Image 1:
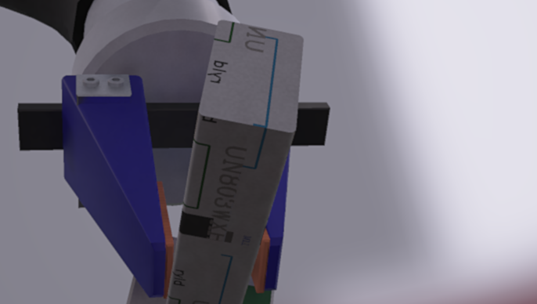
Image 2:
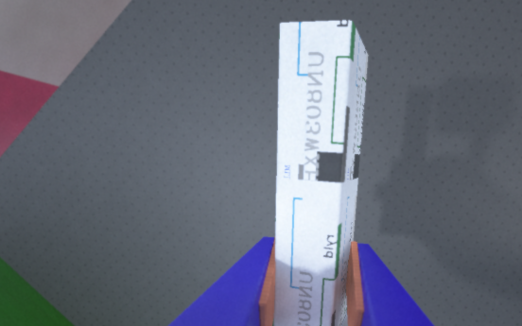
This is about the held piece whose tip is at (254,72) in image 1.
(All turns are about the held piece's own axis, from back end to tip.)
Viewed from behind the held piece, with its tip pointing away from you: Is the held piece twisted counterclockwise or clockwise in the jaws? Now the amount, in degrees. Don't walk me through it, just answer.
counterclockwise, 15°
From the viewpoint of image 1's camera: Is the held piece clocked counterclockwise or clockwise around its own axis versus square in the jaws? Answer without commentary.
clockwise
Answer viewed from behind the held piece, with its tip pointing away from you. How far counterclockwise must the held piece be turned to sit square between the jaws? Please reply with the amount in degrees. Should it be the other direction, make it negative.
-15
